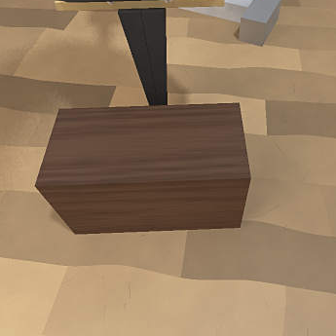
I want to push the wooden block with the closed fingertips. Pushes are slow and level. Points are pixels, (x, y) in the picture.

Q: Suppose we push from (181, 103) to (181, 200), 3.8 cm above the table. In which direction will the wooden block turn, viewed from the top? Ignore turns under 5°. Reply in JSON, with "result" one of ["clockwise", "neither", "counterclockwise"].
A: {"result": "clockwise"}

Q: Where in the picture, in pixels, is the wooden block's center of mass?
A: (154, 171)

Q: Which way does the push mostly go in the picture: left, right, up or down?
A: down
